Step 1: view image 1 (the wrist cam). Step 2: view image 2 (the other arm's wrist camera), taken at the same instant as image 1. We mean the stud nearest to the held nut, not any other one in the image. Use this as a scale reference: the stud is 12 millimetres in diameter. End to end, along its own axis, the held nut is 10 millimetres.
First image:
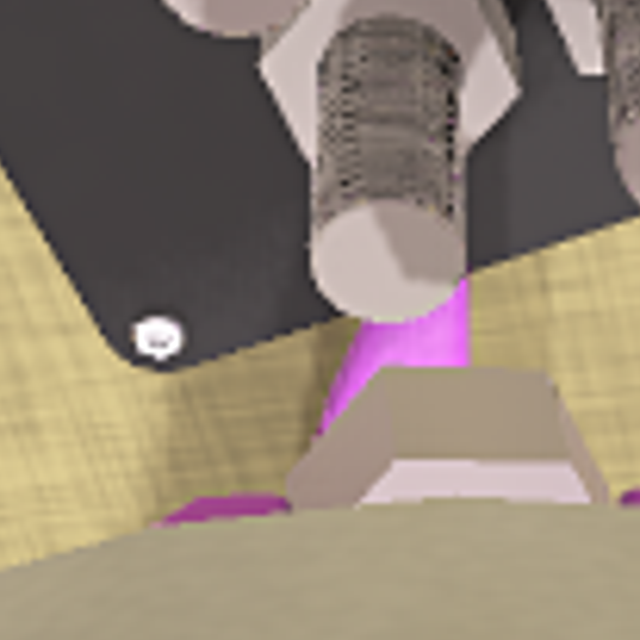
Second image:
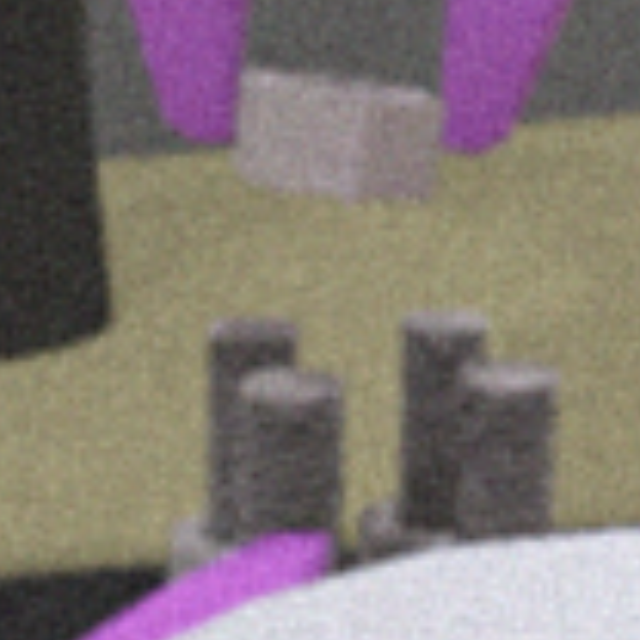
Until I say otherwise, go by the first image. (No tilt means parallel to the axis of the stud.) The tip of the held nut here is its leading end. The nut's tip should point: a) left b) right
b

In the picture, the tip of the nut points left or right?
left

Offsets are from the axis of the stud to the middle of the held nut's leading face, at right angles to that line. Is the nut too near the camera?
No

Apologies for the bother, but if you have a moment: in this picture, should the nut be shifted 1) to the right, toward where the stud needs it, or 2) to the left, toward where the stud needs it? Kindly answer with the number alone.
2

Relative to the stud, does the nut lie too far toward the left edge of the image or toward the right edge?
It lies too far toward the right edge.

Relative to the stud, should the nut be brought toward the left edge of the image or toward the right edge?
It should be brought toward the left edge.
